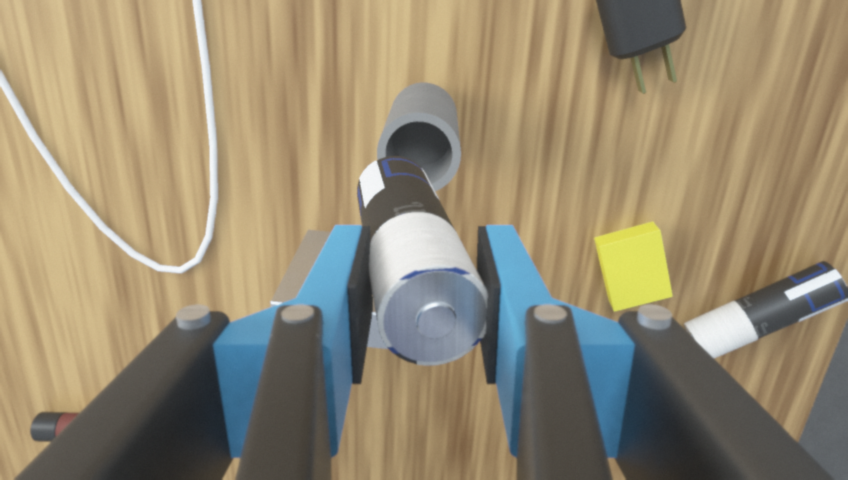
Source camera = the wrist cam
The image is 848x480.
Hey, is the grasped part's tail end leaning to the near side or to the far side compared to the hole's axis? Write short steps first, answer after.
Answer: Leading end at (393, 191)
50 mm back along its center line: (419, 268)
If it were straight, that would be at (375, 271)
The difference has a component of 7.9 px to the near side
At about 4.23 px/mm, that's 7.9 / 4.23 = 1.9 mm
Its tail end leans asin(1.9 / 50) = 2° that way, so its leading end points to the far side
=> Near side

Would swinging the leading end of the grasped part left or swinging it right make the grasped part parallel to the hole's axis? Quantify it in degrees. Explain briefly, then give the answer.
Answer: Leading end at (393, 191)
50 mm back along its center line: (419, 268)
If it were straight, that would be at (375, 271)
The difference has a component of 42.4 px right
At about 4.76 px/mm, that's 42.4 / 4.76 = 8.9 mm
Its tail end leans asin(8.9 / 50) = 10° that way, so its leading end points left
=> 10° right

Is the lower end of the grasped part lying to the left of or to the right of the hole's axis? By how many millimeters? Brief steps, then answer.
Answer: Leading end at (393, 191), hole at (418, 154)
Gap along the axis ≈ 44.4 mm
Pushed straight in, it lands at (402, 148)
Its miss has a component of 16.7 px left
Scale that way ≈ 2.83 px/mm
Offset = 16.7 / 2.83 = 5.9 mm
=> 5.9 mm left
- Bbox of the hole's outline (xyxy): [385, 121, 452, 186]
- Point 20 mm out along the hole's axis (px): (416, 171)
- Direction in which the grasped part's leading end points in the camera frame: [-0.15, -0.40, 0.90]
